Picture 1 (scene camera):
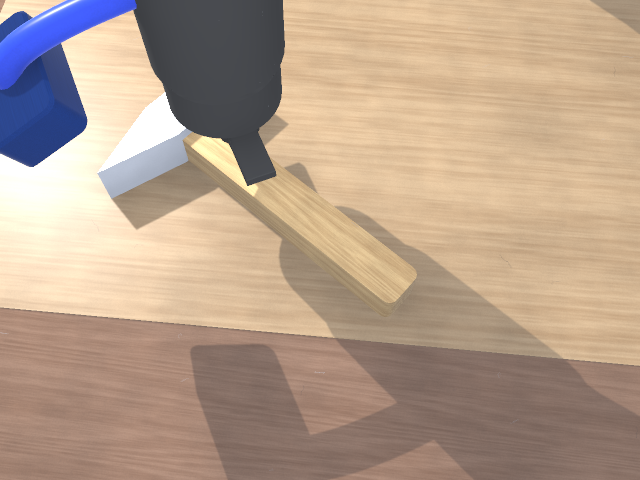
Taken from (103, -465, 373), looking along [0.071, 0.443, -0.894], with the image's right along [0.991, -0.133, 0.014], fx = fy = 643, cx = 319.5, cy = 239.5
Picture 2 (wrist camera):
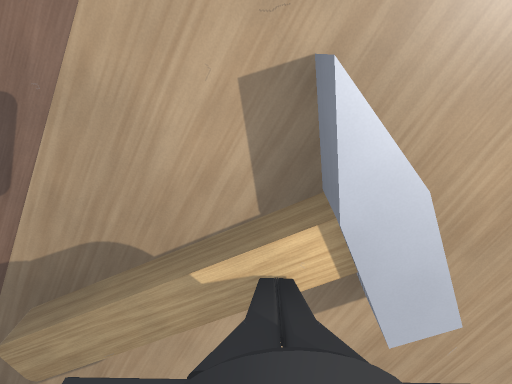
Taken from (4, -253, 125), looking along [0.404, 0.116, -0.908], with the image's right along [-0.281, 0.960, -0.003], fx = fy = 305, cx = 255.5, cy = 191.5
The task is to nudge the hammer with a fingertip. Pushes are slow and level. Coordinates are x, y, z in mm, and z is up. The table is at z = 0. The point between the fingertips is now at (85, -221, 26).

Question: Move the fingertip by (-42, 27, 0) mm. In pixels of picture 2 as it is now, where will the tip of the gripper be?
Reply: (380, 212)

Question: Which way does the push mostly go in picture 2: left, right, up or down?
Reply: right

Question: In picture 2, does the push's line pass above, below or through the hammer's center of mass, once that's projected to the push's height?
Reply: Above it

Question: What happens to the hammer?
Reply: It slides, and turns clockwise by about 20° (seen from above).
